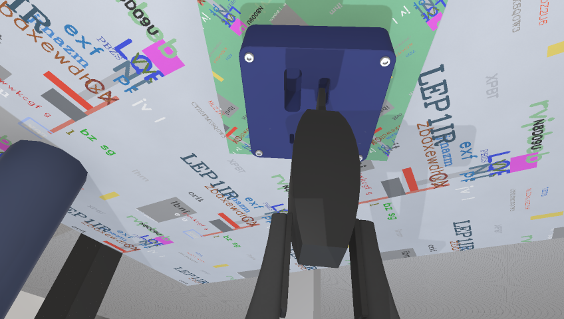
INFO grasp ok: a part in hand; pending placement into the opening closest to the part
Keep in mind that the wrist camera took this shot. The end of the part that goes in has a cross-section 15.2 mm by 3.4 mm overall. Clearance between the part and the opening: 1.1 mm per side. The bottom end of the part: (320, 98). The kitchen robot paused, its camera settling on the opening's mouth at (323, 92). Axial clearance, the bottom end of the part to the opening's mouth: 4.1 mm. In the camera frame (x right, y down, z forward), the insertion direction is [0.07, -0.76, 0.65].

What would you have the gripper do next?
Roll the part 3° counterclockwise, as seen from its back end. Move the part 1.9 mm right and 1.1 mm to the near side. Then guide it straight in.
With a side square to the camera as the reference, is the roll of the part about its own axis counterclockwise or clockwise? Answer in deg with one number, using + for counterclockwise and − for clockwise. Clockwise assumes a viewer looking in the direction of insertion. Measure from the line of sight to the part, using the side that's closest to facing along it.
-8
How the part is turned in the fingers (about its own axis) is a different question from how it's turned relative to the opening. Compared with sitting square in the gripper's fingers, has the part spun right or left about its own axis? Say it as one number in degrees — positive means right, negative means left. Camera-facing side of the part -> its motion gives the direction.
0
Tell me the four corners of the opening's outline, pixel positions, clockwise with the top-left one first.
(319, 78), (330, 79), (327, 105), (317, 104)
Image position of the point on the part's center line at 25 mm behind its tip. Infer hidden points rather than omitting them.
(320, 130)
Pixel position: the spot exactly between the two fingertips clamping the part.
(321, 222)
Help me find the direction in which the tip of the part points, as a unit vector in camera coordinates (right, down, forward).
[0.08, -0.75, 0.65]
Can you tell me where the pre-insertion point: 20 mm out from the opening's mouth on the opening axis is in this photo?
(324, 116)
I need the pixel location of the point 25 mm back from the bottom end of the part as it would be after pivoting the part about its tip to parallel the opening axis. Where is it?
(320, 130)
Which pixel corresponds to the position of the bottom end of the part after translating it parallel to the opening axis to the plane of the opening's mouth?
(320, 94)
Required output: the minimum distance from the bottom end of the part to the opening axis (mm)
2.2 mm
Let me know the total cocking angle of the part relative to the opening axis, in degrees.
0°
